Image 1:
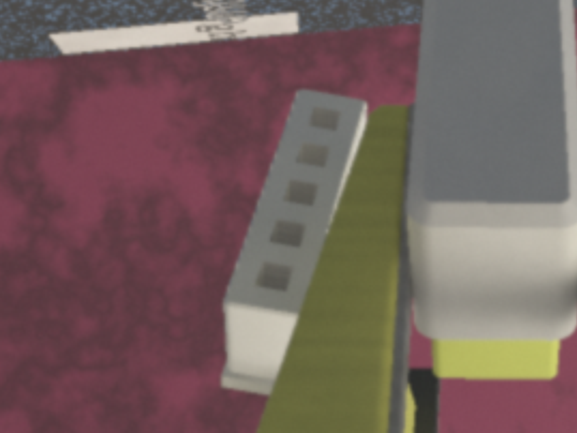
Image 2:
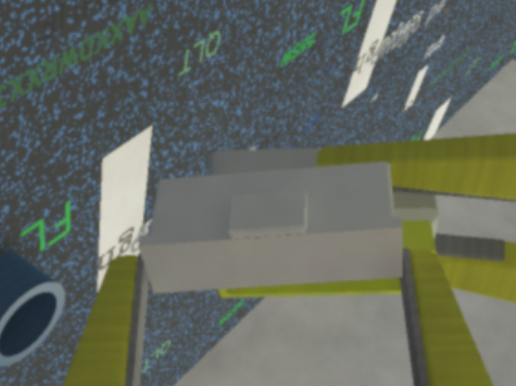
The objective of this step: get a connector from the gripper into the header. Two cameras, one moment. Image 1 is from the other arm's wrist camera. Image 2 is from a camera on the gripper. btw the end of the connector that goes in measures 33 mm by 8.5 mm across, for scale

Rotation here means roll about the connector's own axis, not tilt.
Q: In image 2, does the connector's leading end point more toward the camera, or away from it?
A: away
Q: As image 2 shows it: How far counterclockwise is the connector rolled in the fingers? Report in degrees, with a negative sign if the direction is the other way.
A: 6
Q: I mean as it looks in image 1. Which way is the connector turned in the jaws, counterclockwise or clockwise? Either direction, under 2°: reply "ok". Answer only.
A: clockwise
